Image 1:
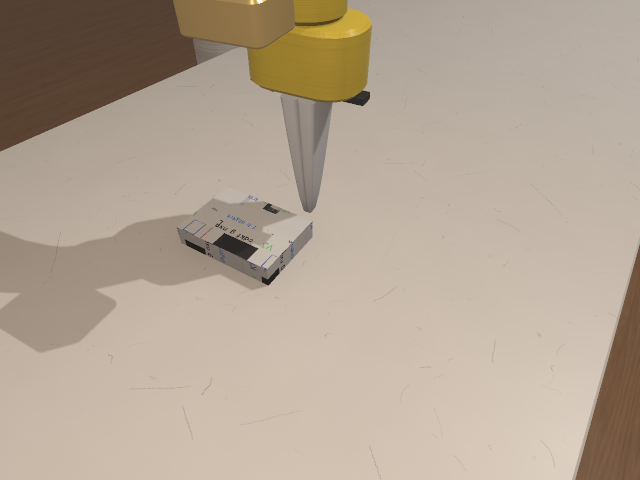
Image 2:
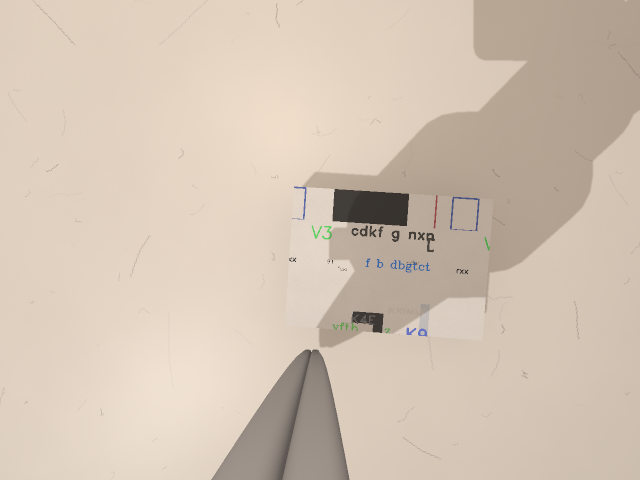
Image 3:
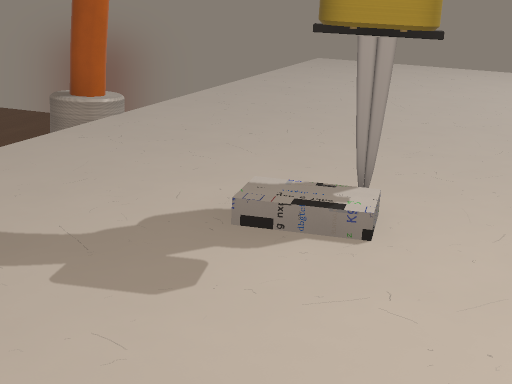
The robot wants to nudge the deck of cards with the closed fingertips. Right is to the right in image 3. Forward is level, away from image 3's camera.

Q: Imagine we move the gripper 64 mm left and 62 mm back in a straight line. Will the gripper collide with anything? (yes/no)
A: yes
